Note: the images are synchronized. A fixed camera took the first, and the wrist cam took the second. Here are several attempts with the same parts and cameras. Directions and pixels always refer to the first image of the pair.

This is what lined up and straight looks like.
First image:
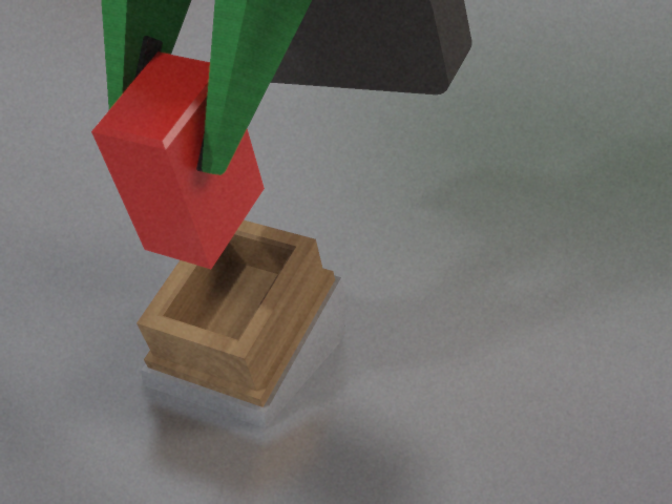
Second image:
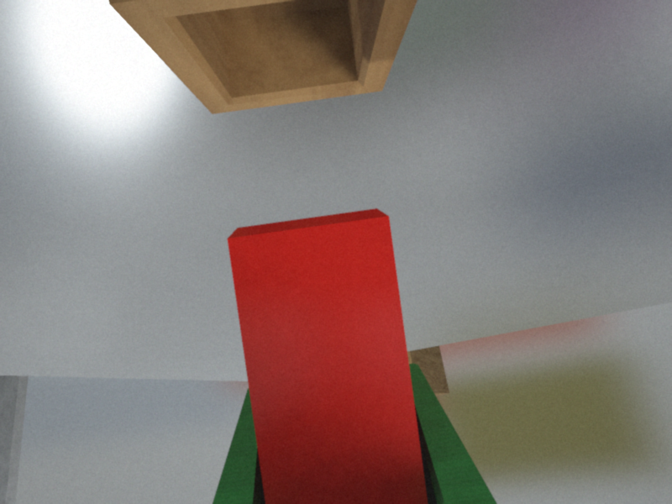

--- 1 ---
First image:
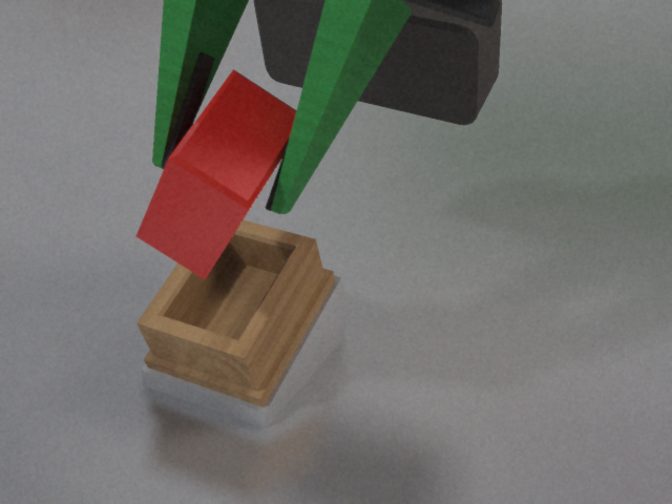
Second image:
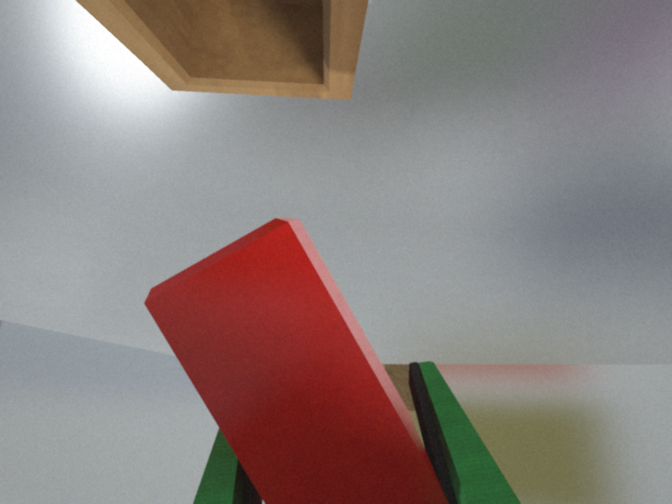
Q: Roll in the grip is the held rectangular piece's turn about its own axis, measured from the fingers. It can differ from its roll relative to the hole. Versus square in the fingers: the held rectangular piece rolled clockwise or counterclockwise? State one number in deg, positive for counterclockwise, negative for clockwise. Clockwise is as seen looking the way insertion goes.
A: 0
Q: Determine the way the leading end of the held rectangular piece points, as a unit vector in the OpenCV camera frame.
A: [-0.34, 0.38, 0.86]
